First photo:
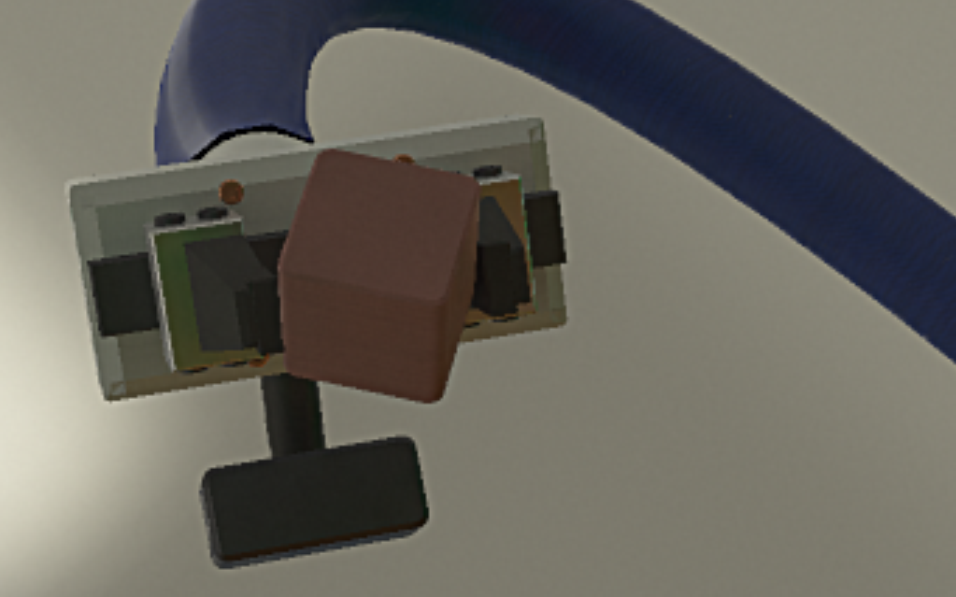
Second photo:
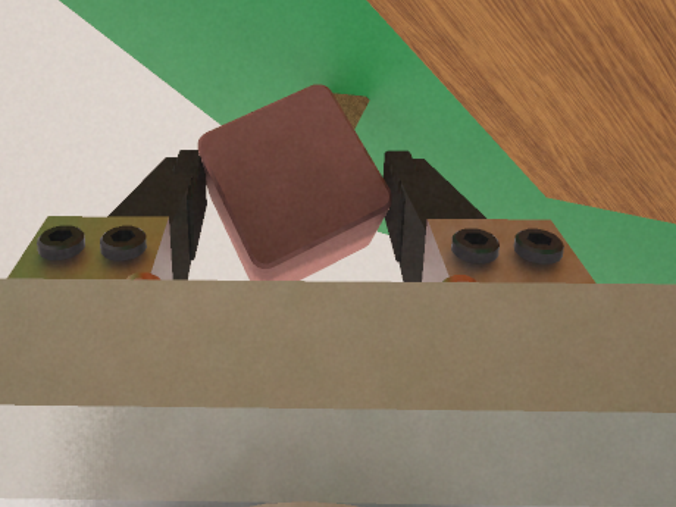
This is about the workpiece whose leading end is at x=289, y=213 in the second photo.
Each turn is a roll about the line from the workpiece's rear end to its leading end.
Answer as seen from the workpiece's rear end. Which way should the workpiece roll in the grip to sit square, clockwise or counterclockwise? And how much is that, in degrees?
27 deg clockwise
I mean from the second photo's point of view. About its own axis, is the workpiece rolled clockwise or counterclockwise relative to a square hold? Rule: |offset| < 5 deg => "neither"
Counterclockwise
